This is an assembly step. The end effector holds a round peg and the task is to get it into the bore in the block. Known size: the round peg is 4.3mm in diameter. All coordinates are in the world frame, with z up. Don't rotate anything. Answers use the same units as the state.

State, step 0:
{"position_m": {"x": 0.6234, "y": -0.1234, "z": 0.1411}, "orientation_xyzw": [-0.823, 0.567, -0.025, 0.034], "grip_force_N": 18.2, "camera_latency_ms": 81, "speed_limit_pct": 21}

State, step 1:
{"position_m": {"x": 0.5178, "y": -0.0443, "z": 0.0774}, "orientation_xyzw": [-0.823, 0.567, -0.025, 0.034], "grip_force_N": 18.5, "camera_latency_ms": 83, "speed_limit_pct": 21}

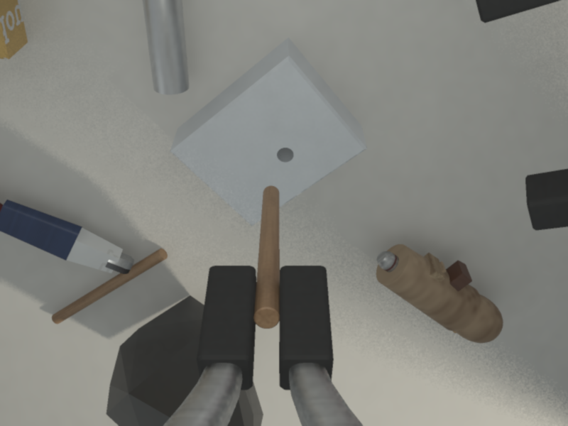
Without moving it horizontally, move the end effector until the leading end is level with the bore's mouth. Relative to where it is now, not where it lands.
{"x": 0.0000, "y": 0.0000, "z": -0.0175}
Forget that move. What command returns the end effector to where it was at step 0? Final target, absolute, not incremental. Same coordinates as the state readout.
{"x": 0.6234, "y": -0.1234, "z": 0.1411}
